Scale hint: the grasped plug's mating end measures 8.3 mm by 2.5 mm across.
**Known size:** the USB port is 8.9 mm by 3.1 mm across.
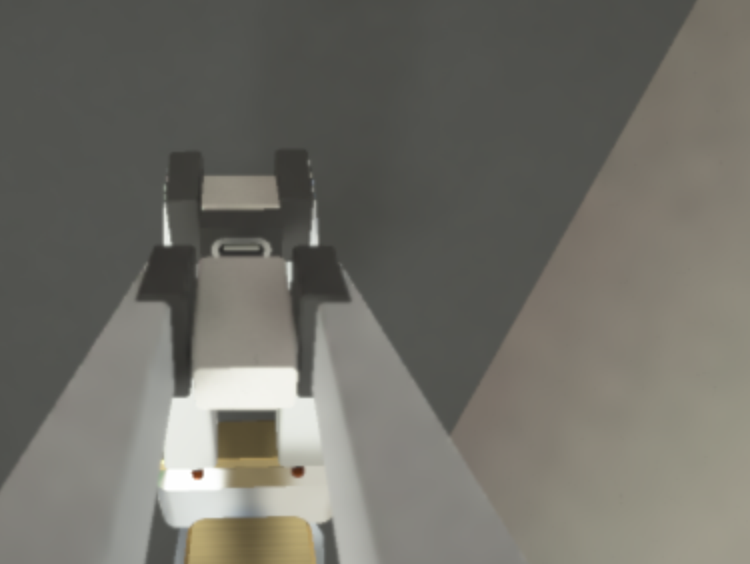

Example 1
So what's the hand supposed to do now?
It's lined up and straight, so guide it straight in.
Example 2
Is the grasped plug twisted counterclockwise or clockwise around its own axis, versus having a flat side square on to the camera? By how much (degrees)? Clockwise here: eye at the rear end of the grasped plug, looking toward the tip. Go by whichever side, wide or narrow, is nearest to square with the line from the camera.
Clockwise, 1.6°
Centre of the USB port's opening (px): (241, 250)
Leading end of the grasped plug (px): (241, 255)
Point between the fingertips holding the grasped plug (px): (243, 291)
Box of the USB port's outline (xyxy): [218, 243, 264, 257]
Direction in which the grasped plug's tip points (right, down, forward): [-0.03, -0.54, 0.84]
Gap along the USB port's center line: 1.8 mm
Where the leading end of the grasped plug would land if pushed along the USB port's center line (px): (241, 250)
